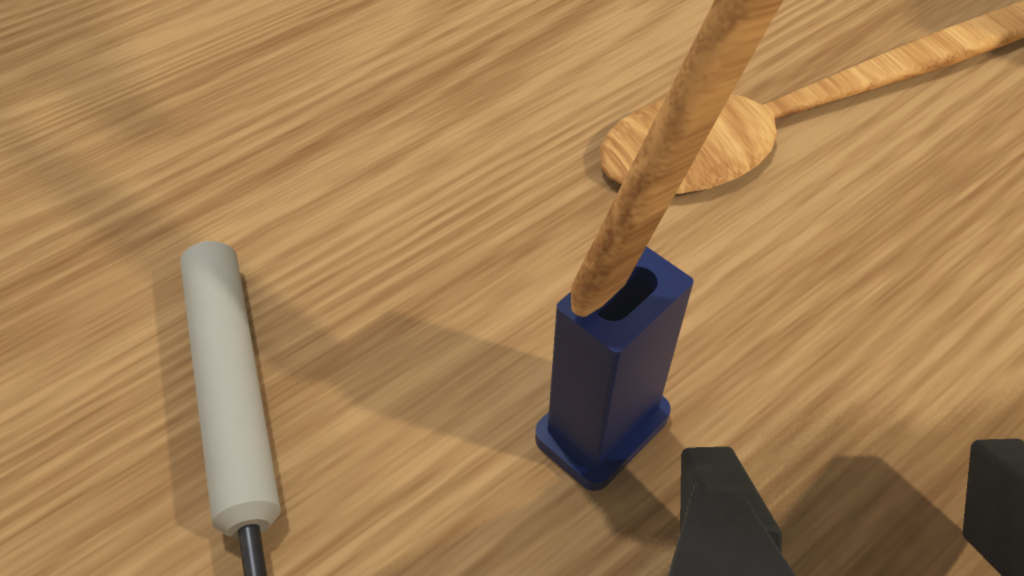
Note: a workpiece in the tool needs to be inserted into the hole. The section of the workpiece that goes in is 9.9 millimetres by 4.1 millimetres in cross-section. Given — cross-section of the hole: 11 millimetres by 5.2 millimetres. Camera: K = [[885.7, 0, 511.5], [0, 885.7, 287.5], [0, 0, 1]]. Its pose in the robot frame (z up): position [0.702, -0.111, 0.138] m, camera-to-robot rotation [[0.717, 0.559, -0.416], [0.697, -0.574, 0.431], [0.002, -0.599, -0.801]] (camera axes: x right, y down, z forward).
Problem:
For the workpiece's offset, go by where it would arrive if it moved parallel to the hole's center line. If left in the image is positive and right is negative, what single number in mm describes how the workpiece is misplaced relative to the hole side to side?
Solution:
+4.9 mm

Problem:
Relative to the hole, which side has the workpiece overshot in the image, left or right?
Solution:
Left

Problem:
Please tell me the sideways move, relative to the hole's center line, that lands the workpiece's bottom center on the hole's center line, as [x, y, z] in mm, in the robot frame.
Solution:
[1.7, 6.2, 0.0]

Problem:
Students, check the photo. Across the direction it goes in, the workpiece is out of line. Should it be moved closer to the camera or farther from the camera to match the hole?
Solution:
Farther

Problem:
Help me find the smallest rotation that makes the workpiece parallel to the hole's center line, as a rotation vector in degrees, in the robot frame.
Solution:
[20, -6, 0]

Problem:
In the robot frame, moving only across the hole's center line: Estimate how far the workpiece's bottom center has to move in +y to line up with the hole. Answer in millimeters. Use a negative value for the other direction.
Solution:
6.2

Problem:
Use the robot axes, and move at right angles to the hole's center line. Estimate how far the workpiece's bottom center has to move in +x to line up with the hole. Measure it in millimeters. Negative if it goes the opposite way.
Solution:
1.7

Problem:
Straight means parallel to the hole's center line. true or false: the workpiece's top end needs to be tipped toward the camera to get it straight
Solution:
true

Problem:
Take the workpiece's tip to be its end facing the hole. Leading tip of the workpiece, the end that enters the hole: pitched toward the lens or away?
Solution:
Toward the lens

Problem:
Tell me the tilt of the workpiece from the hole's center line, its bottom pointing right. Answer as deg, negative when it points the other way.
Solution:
-16

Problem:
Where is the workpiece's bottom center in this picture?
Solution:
[587, 305]

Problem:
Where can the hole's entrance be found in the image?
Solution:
[625, 293]

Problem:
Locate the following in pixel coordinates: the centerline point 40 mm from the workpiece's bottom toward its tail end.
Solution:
[726, 43]

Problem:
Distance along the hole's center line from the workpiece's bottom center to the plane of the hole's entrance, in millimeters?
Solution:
1.6 mm

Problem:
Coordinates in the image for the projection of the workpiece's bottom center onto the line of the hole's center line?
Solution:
[627, 286]

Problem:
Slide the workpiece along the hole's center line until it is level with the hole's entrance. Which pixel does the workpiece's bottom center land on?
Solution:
[586, 312]

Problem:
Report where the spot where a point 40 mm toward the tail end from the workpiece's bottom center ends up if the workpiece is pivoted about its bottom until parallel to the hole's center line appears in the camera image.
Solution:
[616, 67]
